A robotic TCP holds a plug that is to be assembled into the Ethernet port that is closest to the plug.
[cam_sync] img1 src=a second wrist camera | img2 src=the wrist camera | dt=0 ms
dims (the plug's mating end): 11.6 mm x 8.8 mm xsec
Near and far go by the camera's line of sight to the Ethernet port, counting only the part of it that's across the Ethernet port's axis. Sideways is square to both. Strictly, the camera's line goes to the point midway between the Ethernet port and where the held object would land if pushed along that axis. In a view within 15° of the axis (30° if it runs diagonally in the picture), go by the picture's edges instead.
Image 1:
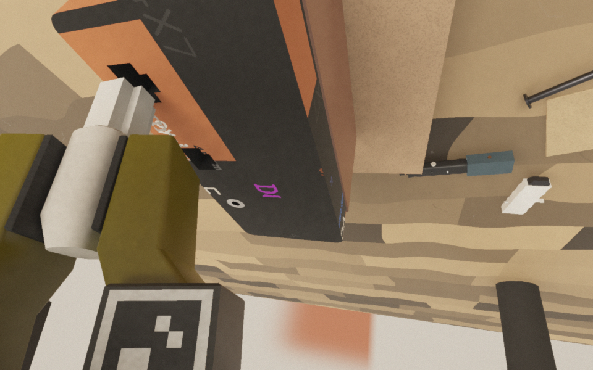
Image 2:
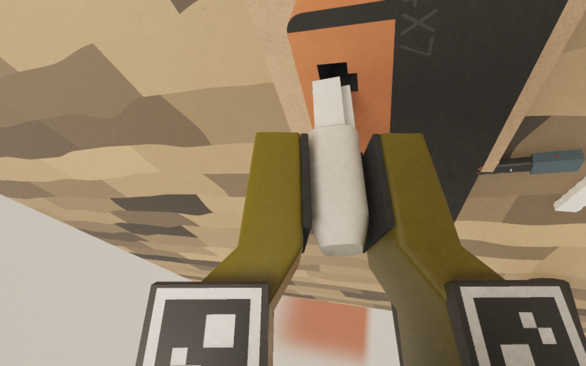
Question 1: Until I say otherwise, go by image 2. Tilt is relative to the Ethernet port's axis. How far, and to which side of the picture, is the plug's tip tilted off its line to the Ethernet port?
11° to the left

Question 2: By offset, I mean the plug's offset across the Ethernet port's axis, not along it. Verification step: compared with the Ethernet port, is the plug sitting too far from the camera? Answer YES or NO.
YES

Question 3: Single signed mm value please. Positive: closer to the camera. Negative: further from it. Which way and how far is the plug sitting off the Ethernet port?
-1.5

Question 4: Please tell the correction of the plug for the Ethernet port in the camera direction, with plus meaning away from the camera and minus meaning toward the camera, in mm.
-1.5 mm

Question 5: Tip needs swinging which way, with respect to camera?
Away from the camera.

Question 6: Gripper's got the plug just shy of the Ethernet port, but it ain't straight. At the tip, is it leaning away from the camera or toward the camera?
Toward

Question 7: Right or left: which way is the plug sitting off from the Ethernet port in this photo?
left
